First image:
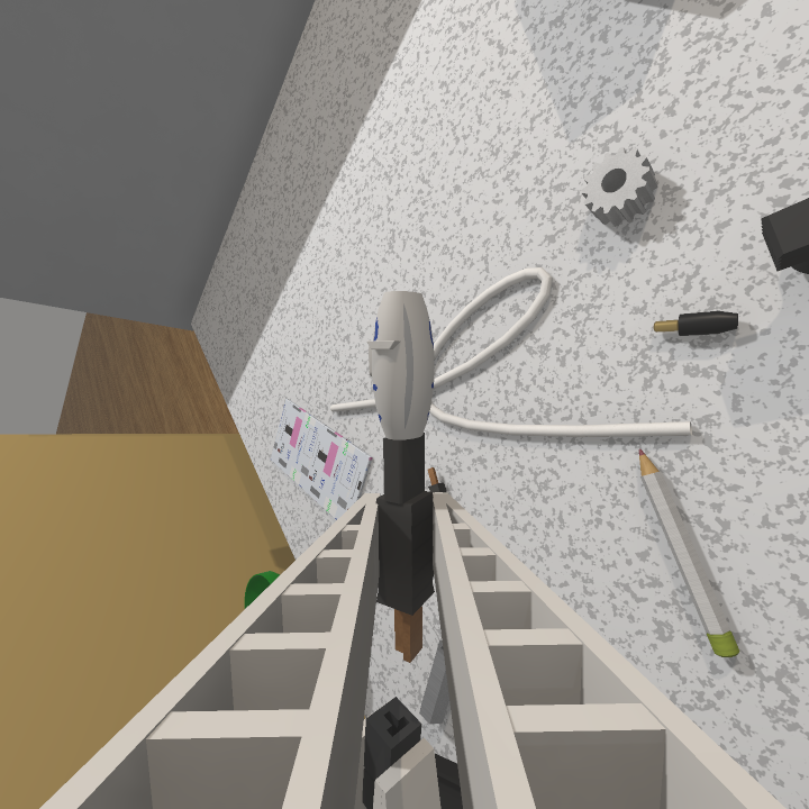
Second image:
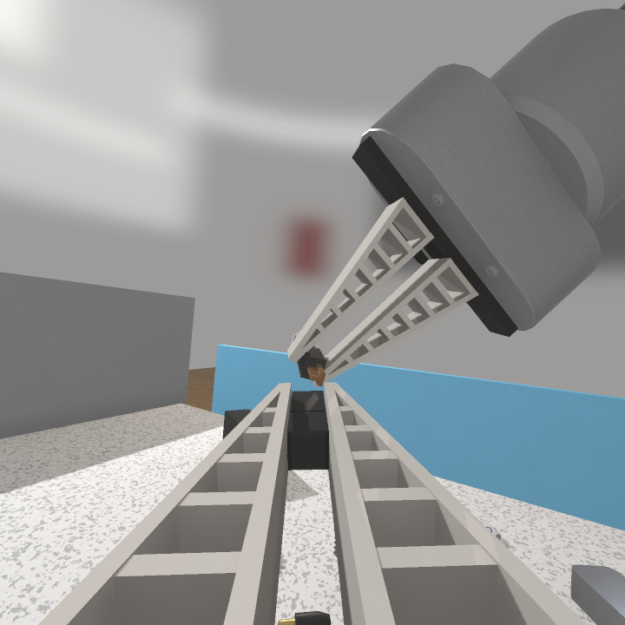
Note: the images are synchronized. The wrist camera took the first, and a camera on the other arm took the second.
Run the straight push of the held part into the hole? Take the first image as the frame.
Not yet. Tilt the held part's back end 4° right and 4° towards the camera, pivoting on its leading end. Turn it 16° clockwise, as seen from its back end. Shift the held part 2 mm left and 3 mm away from the camera. Then guide it straight in.
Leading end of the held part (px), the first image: (406, 652)
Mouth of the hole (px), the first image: (393, 721)
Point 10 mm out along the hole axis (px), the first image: (396, 682)
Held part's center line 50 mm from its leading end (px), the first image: (404, 408)
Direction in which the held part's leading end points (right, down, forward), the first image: [0.01, 0.99, 0.13]
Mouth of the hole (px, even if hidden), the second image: (307, 405)
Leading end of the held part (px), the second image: (317, 379)
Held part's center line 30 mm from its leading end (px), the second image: (308, 356)
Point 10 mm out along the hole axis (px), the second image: (307, 392)
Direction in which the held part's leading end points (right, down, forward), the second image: [0.13, 0.12, -0.98]
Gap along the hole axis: 21 mm
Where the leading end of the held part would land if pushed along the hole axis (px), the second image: (319, 402)
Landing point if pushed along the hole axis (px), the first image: (401, 735)
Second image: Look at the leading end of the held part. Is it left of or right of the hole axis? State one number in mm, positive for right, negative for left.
3
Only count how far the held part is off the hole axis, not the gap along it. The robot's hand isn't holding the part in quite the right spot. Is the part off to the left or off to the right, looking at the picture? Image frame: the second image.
It's off to the right.
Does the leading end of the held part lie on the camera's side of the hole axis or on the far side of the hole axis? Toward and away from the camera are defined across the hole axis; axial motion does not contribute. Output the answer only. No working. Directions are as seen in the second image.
Camera's side
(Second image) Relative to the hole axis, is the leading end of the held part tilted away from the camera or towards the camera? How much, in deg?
0°
